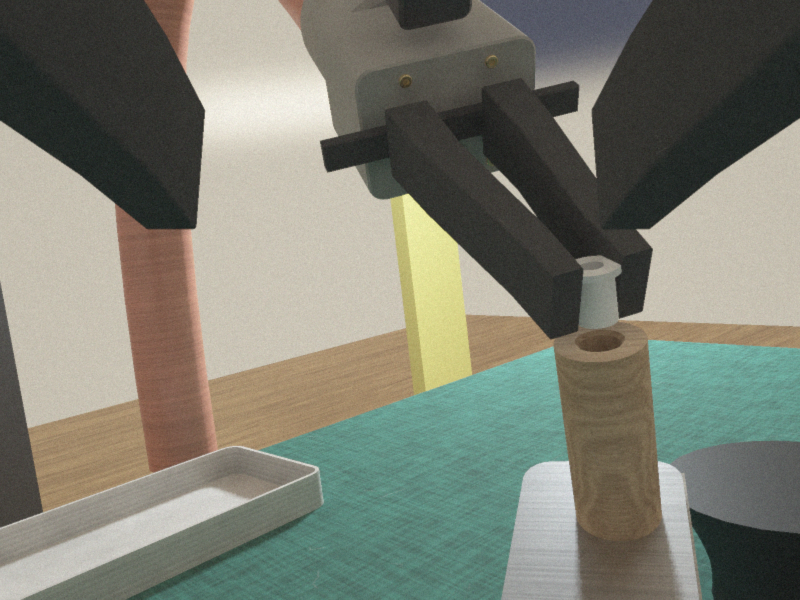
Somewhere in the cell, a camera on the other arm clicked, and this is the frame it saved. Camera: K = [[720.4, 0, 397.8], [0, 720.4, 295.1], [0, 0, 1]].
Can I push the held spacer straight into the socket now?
Yes. It's lined up and straight, so slide it straight in.
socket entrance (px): (599, 340)
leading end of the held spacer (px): (597, 319)
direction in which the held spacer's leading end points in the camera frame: [0.19, 0.92, 0.35]
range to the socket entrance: 21.2 cm
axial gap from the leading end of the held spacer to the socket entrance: 6 mm
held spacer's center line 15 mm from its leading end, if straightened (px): (592, 270)
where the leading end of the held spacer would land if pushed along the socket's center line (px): (599, 340)
